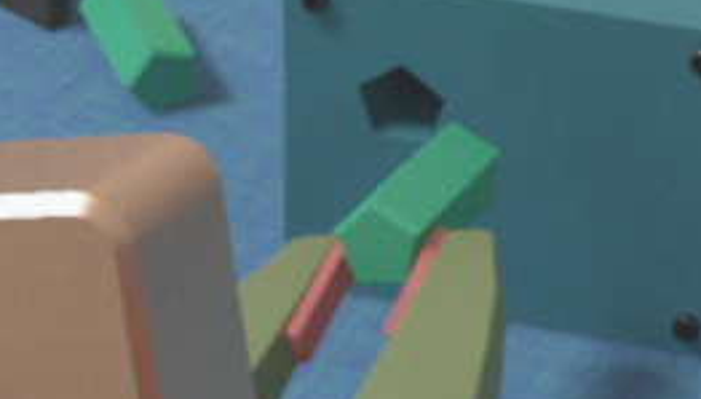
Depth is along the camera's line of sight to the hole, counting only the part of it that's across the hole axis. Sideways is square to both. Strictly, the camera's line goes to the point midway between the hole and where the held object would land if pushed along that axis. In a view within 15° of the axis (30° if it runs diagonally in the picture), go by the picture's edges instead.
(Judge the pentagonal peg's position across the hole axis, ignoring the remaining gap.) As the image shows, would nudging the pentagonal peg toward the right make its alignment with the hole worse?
Yes
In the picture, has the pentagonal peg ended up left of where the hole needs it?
No
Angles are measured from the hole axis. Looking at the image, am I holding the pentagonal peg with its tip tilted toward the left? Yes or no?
No
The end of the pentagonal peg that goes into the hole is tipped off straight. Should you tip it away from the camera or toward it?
toward
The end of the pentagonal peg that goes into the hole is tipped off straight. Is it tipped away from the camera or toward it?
away
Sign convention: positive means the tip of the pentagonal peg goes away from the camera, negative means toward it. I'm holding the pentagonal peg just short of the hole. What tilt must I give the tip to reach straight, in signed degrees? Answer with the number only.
-5
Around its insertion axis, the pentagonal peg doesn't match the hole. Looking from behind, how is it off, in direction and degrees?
Counter-clockwise by 14°
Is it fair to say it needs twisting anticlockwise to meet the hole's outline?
No
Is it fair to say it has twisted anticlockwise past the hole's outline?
Yes
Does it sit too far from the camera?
No.
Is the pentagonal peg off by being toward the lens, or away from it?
Toward the lens, 8 mm.
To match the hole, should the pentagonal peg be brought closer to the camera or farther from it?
Farther
